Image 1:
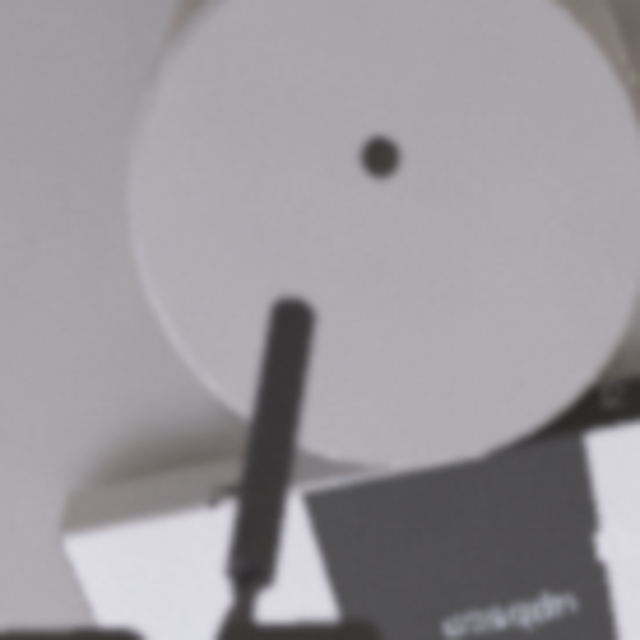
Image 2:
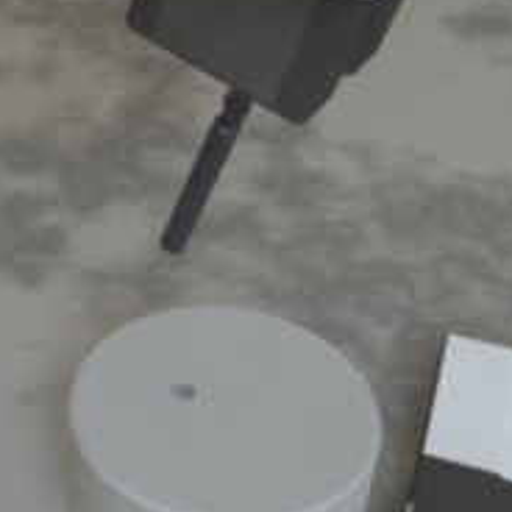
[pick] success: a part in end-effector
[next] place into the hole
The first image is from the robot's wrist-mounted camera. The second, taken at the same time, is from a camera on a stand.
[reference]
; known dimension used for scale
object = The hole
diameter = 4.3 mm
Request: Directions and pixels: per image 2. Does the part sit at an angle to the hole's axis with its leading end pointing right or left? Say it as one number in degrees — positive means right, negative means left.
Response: -13
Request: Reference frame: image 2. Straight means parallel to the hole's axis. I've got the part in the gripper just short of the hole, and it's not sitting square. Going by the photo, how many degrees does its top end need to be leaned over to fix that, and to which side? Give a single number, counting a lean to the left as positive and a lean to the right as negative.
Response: 13°
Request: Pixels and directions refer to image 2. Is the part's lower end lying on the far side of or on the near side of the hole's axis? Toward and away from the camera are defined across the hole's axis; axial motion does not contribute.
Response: near side
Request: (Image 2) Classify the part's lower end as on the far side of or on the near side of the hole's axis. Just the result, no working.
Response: near side
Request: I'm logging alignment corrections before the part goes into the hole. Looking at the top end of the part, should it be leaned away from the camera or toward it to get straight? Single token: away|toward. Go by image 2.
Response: away
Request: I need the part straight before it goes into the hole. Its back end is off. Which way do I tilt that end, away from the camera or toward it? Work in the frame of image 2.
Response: Away from the camera.
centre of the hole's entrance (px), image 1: (380, 157)
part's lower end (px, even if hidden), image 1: (293, 311)
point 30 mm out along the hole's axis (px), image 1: (380, 284)
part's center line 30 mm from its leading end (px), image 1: (247, 594)
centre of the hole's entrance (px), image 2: (183, 391)
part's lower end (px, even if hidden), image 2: (171, 245)
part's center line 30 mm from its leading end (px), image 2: (231, 115)
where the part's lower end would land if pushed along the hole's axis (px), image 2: (159, 413)
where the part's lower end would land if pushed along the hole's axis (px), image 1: (308, 149)
